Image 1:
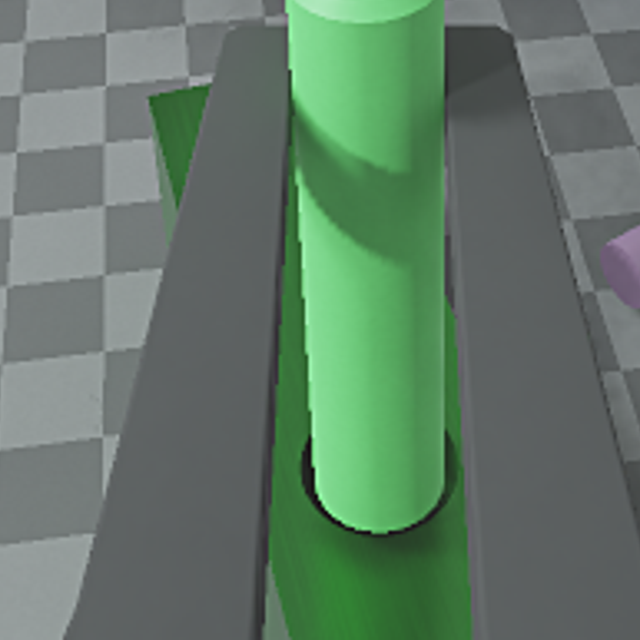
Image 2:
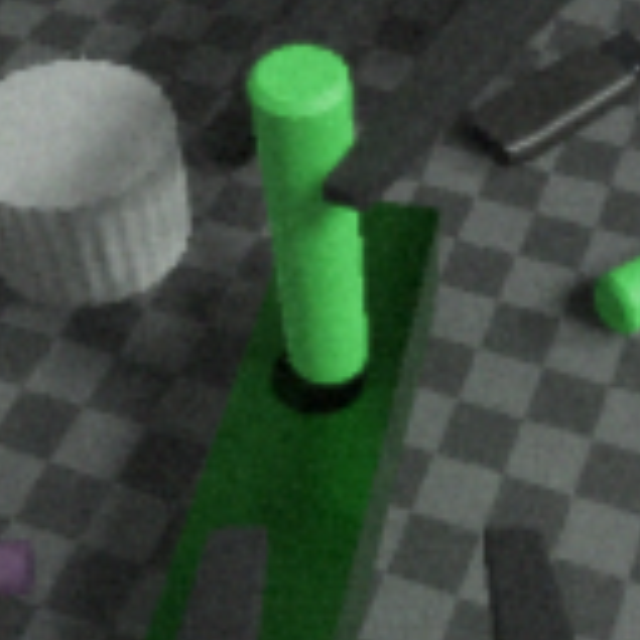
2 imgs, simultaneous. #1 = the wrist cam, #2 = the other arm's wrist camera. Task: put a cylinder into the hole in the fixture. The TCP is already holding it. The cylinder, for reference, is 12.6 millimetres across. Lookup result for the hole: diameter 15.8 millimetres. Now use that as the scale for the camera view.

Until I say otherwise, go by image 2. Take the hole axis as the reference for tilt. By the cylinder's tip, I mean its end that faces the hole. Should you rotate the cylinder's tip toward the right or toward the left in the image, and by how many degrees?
Toward the left, 2°
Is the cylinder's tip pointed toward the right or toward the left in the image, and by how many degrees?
Toward the right, 2°
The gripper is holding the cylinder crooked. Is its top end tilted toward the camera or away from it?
toward
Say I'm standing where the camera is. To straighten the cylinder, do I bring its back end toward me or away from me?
Away
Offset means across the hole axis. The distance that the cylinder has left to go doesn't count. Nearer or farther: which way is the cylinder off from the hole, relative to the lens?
Farther
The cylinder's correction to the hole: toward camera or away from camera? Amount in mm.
Toward camera, 3.0 mm.
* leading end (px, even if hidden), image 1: [379, 484]
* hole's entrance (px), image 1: [379, 464]
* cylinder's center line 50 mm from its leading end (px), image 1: [367, 72]
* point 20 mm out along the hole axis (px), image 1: [375, 328]
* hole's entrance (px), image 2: [318, 377]
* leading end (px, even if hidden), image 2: [328, 355]
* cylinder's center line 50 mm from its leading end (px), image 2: [304, 136]
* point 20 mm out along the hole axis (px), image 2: [313, 296]
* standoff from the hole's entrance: 1.7 mm
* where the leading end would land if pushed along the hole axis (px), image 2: [328, 362]
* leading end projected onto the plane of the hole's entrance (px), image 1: [380, 495]
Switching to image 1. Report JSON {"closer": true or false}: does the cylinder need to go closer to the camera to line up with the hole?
{"closer": false}
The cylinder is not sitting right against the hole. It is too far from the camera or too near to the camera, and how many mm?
Too near to the camera, by 3.5 mm.
